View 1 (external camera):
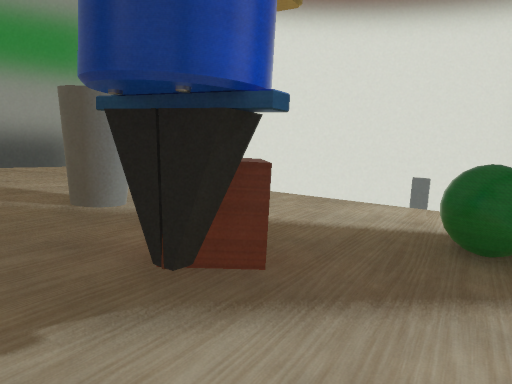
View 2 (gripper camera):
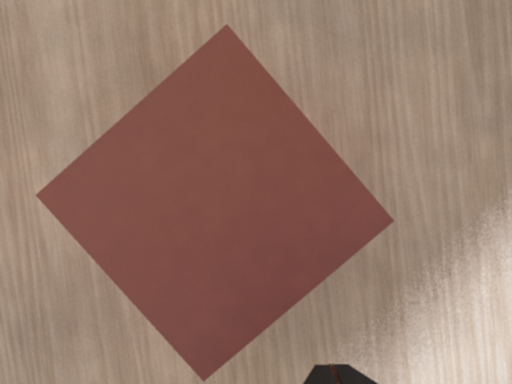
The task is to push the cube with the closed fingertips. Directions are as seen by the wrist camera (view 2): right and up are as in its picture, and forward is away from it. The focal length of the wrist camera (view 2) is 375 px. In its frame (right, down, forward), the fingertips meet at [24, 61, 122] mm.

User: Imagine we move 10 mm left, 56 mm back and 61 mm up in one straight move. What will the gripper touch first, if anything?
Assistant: The cube

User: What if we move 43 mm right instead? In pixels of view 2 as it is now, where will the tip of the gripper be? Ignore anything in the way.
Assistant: [463, 378]
